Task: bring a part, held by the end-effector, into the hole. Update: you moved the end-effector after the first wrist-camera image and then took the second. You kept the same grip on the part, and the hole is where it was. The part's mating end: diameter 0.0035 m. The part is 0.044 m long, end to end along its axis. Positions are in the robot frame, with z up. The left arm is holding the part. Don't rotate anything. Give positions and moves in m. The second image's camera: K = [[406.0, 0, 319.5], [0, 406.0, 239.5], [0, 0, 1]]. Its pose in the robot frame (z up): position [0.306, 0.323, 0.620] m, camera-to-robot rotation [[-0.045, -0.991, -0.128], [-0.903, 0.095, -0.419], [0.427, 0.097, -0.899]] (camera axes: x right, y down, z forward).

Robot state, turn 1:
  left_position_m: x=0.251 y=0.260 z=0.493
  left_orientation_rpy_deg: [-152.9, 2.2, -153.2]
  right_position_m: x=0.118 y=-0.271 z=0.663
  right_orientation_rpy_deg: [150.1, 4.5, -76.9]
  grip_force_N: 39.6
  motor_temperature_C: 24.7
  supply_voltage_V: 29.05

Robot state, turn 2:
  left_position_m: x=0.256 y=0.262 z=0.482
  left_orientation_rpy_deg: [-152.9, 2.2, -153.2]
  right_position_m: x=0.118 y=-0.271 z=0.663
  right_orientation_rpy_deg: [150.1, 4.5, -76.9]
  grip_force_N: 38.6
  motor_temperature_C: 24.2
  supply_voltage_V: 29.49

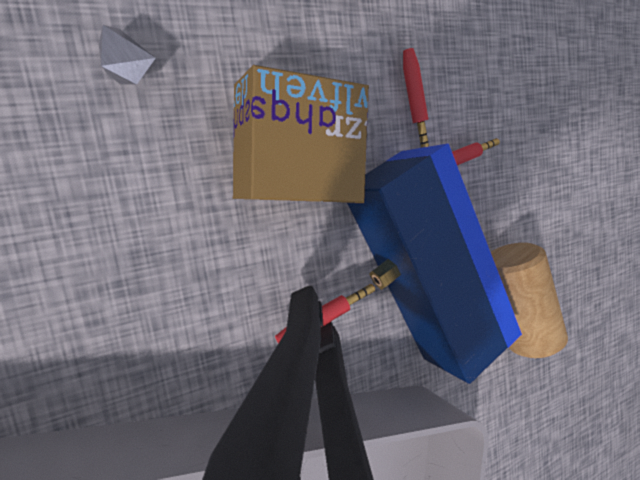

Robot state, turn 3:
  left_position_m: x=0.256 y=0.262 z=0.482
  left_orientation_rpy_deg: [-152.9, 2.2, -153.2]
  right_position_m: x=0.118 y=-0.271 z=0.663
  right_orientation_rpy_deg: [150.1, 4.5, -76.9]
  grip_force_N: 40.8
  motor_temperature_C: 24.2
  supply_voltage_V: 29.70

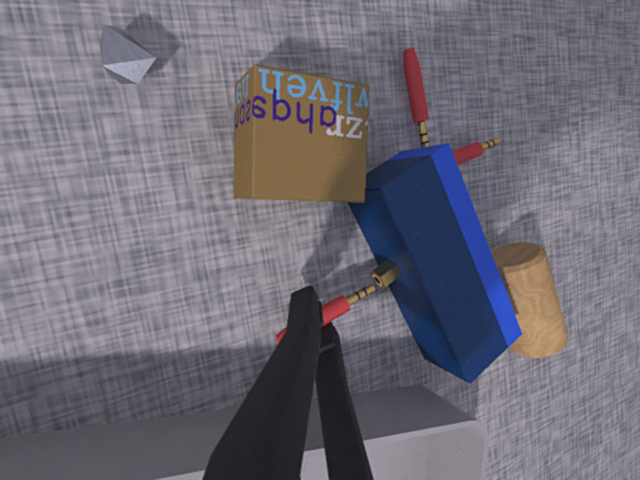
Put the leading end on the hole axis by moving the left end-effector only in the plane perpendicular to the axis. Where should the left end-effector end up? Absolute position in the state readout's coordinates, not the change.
x=0.257 y=0.263 z=0.482
